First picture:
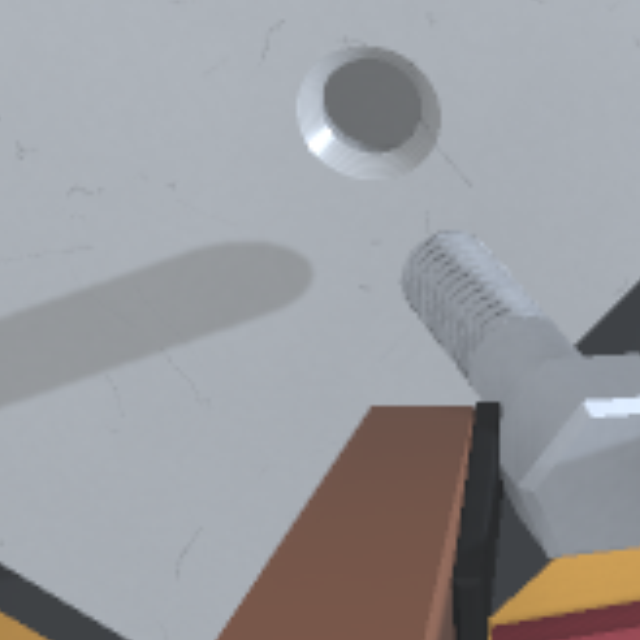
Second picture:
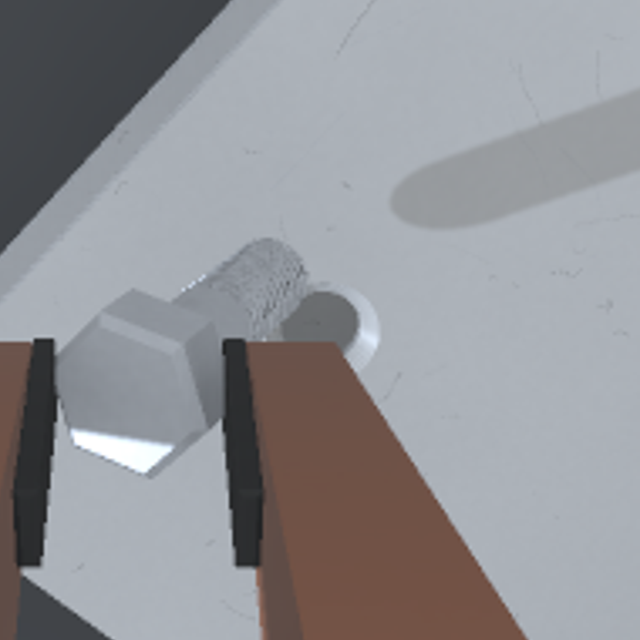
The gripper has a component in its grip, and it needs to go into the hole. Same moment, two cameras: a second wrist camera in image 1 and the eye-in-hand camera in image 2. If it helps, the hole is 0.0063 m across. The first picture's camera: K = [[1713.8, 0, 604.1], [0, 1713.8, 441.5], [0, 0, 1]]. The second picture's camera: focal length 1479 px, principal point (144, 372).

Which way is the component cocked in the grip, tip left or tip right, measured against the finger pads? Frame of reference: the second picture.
right

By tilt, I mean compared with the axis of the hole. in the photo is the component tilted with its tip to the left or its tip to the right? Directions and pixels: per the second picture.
right

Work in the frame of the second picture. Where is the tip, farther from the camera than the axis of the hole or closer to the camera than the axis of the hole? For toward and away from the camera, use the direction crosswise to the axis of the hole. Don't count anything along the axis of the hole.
closer

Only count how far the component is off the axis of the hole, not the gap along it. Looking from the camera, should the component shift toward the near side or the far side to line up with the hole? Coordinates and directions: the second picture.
Far side

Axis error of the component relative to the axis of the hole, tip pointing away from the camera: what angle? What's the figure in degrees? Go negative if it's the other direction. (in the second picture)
9

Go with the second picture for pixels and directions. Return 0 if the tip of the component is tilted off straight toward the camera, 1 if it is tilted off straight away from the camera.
1
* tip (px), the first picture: (444, 272)
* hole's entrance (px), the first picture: (368, 114)
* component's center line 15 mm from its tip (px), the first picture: (546, 396)
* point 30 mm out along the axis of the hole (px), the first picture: (295, 368)
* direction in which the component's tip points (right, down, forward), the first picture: [-0.44, -0.52, 0.73]
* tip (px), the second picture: (271, 276)
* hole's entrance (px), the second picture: (322, 334)
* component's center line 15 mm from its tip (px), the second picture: (184, 348)
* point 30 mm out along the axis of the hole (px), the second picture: (377, 536)
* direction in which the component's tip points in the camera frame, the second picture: [0.44, -0.36, 0.82]
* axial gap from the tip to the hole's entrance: 6.5 mm
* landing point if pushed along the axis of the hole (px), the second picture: (264, 244)
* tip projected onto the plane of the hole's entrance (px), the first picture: (452, 224)

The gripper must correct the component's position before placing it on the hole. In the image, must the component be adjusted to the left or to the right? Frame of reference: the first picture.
To the left
